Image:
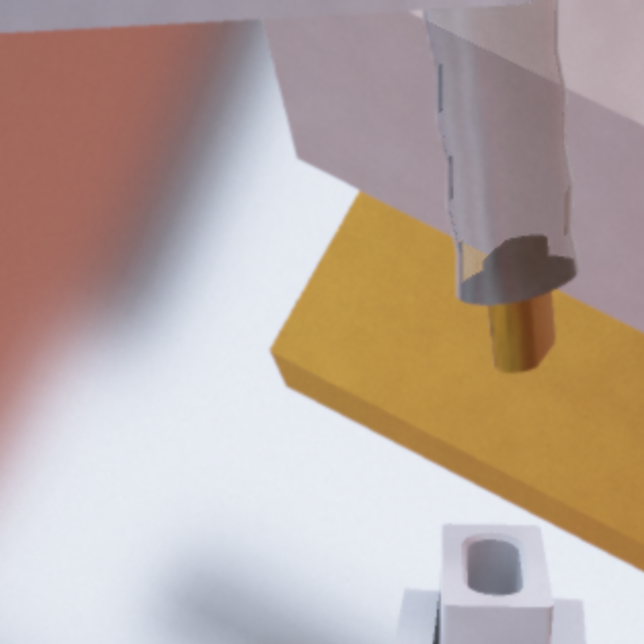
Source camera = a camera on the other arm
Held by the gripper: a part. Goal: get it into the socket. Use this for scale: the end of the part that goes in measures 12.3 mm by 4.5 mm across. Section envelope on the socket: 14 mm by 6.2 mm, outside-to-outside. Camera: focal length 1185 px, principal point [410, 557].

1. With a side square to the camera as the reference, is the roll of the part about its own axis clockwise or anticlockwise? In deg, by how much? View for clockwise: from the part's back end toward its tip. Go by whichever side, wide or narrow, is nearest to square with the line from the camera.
15 deg clockwise
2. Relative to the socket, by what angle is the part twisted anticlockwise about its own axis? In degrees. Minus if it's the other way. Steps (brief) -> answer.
Across its tip, its midline runs from [506, 356] to [546, 354]
Matched to the socket, that would run from [505, 358] to [546, 352]
So it's rolled about 17° clockwise
Final answer: -17
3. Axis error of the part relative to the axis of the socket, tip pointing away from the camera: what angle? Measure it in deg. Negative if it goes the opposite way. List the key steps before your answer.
If it were straight, the part would be seen about 72° from end-on
It's seen about 74° from end-on
Its back end leans 74 - 72 = 2° further from the camera, so its tip points nearer to the camera
Final answer: -2
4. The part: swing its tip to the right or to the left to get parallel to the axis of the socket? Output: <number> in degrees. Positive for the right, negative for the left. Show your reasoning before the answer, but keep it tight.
Tip at [526, 355]
30 mm back along its center line: [495, 39]
If it were straight, that would be at [544, 36]
The difference has a component of 49.3 px to the left
At about 10.99 px/mm, that's 49.3 / 10.99 = 4.5 mm
Its back end leans asin(4.5 / 30) = 9° that way, so its tip points to the right
Final answer: -9
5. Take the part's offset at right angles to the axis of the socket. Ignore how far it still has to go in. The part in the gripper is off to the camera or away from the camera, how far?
To the camera, 1.8 mm.
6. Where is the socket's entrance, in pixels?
[494, 562]
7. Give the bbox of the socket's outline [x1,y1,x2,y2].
[466, 535, 523, 592]
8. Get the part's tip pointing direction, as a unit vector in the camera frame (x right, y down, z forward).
[0.14, 0.90, 0.42]
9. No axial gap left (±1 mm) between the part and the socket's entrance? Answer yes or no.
No
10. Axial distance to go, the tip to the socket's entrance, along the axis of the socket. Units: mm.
25.2 mm
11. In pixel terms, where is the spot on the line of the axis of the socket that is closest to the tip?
[504, 349]
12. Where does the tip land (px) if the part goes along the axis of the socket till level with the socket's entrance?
[513, 571]
